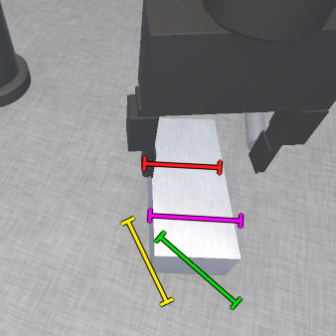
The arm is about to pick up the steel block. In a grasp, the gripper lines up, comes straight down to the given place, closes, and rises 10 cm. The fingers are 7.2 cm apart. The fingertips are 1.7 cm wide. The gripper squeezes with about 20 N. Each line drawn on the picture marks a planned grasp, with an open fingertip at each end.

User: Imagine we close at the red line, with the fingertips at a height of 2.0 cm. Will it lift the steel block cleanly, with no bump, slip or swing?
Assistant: No.
